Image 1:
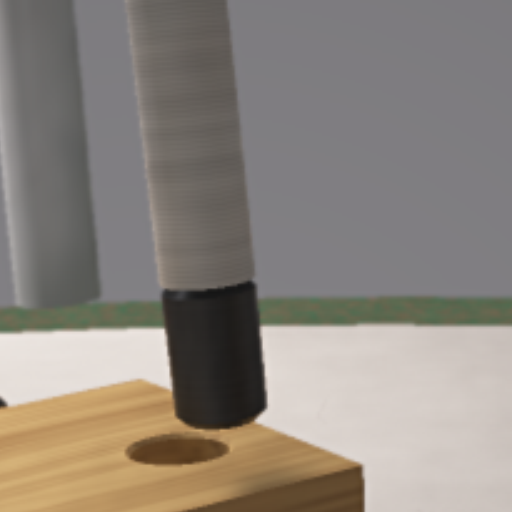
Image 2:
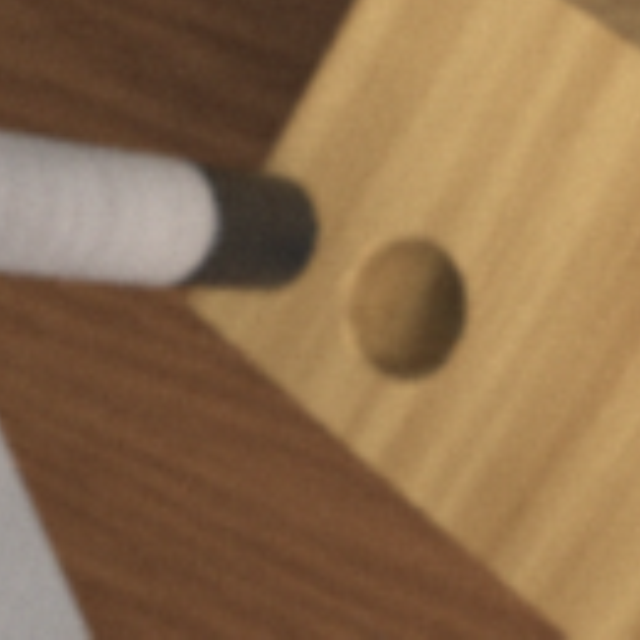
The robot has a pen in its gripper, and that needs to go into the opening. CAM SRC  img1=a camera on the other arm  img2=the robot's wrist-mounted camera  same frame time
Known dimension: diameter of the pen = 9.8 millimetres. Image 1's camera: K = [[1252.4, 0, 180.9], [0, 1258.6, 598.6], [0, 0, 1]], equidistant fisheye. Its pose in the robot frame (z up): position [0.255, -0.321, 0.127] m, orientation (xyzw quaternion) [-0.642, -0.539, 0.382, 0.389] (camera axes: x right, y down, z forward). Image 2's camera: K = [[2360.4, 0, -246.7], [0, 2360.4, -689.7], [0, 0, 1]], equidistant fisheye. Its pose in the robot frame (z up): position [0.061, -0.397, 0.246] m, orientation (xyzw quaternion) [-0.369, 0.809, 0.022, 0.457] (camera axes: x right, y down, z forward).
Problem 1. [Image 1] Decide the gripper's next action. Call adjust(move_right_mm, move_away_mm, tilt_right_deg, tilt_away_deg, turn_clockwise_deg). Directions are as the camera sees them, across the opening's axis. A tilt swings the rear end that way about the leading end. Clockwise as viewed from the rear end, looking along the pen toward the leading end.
adjust(-4.8, 9.2, 2, 1, 0)
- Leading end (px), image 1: (222, 418)
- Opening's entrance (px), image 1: (179, 448)
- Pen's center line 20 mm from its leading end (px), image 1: (201, 228)
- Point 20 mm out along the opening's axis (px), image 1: (166, 272)
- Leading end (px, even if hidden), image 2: (275, 233)
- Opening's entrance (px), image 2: (402, 307)
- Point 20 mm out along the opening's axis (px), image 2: (248, 310)
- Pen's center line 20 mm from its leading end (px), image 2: (117, 216)
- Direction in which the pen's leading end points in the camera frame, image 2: [0.74, 0.35, 0.58]
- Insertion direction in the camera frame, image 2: [0.76, 0.30, 0.58]
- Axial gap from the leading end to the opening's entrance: 5.8 mm
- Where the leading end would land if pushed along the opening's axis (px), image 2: (318, 235)
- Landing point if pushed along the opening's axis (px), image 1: (225, 470)
